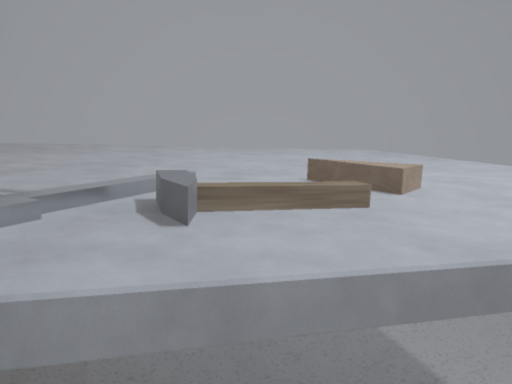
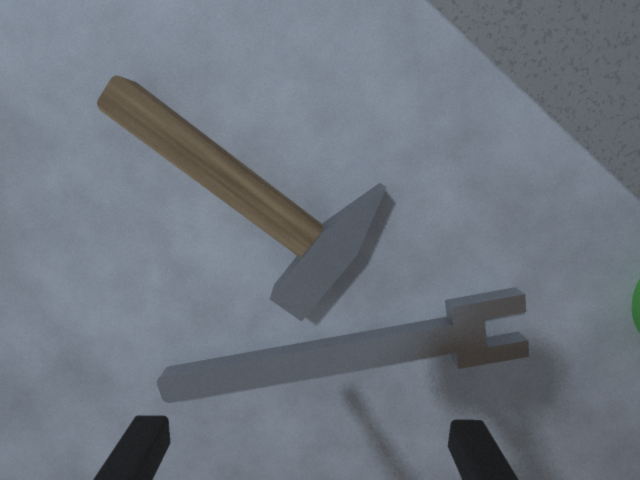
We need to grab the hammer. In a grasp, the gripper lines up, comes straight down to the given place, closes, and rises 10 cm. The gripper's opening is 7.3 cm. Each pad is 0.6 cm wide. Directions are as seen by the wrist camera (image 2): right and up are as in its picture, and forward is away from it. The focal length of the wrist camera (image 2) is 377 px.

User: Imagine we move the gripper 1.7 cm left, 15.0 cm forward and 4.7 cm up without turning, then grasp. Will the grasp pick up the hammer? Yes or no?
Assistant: No
